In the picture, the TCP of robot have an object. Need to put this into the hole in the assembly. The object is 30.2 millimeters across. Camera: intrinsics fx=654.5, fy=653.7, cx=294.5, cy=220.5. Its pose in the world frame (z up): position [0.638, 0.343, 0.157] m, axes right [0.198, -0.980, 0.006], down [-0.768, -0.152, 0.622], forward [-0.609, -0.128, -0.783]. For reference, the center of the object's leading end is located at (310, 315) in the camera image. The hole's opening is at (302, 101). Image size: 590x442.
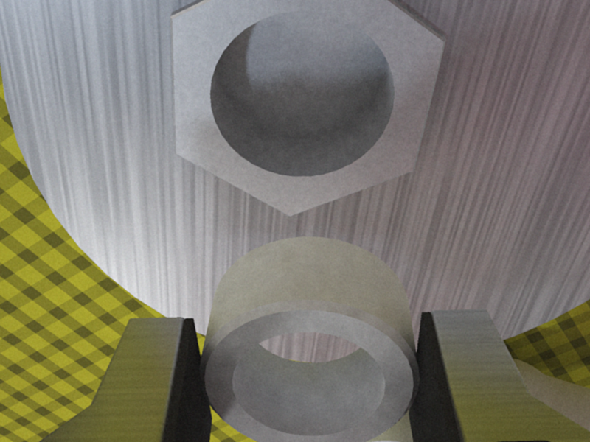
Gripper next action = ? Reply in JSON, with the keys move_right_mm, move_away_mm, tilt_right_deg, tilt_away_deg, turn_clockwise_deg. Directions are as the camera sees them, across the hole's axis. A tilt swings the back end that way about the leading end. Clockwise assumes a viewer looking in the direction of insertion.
{"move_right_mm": -0.2, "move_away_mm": -18.6, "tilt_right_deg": 3, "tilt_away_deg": 4, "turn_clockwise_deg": 0}
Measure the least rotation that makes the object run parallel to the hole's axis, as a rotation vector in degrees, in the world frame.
[3, -3, 0]
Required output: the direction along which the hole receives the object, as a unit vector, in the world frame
[0.00, 0.00, -1.00]
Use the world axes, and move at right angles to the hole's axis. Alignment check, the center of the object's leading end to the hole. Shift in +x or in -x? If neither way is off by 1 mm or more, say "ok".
+x
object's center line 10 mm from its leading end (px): (309, 364)
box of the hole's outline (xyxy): [210, 11, 394, 176]
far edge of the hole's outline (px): (304, 176)
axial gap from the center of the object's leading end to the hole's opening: 34 mm
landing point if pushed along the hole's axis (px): (306, 186)
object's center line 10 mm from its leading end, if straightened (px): (312, 367)
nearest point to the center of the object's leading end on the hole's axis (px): (305, 221)
